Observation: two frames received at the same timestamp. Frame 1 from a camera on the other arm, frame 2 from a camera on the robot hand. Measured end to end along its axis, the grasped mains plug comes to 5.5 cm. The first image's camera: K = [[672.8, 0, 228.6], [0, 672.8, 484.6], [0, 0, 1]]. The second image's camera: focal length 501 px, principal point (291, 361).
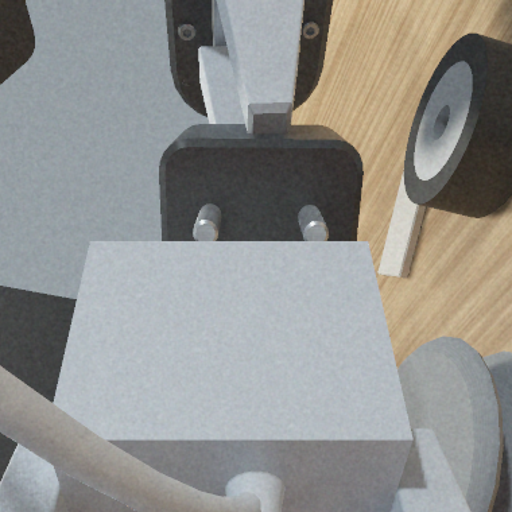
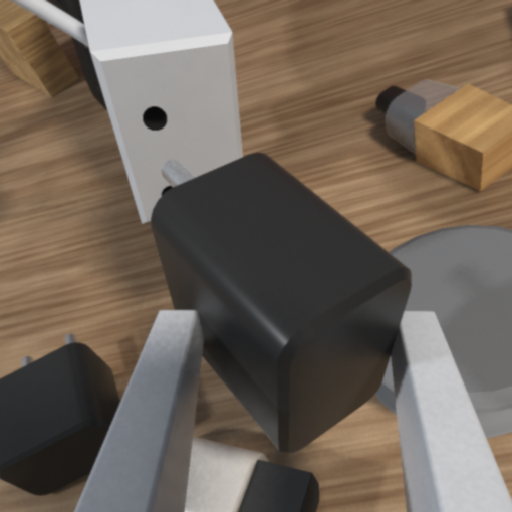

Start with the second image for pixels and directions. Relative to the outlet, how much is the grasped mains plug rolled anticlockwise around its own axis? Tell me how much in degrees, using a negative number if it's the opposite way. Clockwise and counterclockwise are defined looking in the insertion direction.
0
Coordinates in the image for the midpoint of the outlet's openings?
(164, 159)
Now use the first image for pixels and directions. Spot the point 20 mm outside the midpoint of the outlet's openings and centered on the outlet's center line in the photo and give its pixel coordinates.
(246, 219)
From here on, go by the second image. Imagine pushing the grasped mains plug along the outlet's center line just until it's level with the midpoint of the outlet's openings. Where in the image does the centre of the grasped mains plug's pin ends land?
(166, 168)
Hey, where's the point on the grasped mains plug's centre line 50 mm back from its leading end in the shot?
(326, 357)
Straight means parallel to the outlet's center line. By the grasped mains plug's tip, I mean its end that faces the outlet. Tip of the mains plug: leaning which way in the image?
Left
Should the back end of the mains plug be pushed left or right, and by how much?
Left, 20°
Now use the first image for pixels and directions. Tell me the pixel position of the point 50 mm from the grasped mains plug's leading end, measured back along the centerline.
(258, 188)
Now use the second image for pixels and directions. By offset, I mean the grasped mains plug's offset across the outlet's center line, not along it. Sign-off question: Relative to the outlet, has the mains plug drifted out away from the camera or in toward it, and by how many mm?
Out away from the camera, 2 mm
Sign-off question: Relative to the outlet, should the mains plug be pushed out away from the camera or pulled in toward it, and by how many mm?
In toward the camera, 2 mm
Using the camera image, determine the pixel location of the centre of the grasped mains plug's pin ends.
(178, 207)
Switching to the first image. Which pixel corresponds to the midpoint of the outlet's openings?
(248, 287)
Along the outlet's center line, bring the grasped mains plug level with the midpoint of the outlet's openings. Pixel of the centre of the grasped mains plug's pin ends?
(263, 287)
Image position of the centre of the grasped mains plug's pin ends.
(260, 234)
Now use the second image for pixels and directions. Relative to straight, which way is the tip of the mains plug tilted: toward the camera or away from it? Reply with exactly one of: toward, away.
toward
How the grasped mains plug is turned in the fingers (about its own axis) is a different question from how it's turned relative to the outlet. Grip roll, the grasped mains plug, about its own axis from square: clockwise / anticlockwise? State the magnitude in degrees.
clockwise, 1 degree
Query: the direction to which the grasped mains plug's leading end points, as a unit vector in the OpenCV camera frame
[-0.61, -0.66, 0.44]
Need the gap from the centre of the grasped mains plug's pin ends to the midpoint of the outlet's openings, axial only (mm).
15 mm
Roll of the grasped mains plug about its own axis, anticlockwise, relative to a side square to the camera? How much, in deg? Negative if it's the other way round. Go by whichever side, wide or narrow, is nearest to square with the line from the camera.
-27
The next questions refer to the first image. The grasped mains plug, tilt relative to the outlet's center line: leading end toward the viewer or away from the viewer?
toward
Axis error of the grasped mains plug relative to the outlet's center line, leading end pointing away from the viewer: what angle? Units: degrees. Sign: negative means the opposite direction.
-20
